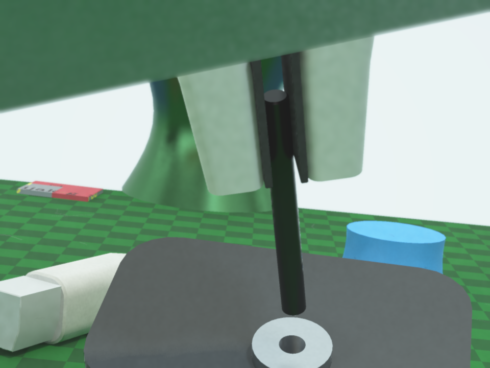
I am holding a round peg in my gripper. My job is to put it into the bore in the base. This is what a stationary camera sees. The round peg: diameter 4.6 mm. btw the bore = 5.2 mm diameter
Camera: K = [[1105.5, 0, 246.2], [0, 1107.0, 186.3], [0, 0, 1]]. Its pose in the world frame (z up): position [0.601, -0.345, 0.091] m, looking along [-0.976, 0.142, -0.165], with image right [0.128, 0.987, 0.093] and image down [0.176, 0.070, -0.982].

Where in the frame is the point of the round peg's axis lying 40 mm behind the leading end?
(277, 129)
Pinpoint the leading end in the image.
(294, 308)
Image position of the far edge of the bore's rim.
(292, 335)
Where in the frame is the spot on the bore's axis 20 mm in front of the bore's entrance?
(296, 263)
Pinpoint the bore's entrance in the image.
(292, 344)
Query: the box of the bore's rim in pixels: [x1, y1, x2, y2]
[278, 335, 305, 353]
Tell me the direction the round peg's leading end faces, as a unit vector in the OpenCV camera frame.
[0.09, 0.81, 0.58]
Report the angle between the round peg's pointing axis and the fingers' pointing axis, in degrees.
0 deg
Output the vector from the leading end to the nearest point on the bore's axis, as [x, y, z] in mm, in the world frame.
[-0.1, 0.0, 0.0]
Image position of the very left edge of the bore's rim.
(278, 343)
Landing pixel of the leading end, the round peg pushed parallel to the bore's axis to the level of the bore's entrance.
(292, 344)
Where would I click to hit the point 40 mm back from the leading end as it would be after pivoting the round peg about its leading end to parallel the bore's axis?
(302, 127)
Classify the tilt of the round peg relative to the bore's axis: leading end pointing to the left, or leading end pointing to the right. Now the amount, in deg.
Right, 6 deg
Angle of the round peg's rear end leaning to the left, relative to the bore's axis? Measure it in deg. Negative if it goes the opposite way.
6
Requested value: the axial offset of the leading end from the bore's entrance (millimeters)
9 mm
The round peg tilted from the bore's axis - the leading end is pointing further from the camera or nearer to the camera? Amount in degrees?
Further, 1 deg
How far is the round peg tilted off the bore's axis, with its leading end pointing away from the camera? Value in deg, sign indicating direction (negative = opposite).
1
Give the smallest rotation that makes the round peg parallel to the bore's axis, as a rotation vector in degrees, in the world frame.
[-5, 0, 3]
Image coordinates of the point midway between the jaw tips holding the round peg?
(280, 158)
